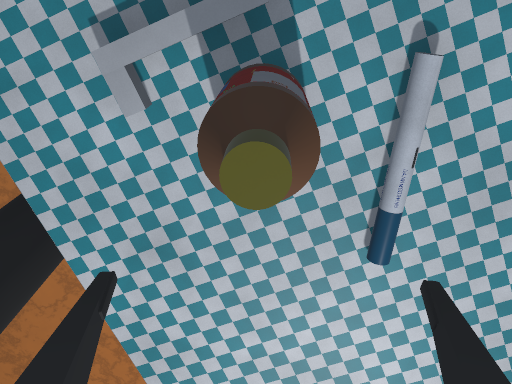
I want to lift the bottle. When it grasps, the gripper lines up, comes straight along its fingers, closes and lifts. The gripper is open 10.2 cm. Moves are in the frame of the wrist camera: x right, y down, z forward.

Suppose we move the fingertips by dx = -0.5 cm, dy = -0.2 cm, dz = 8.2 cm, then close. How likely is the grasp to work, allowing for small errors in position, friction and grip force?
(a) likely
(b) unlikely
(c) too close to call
b
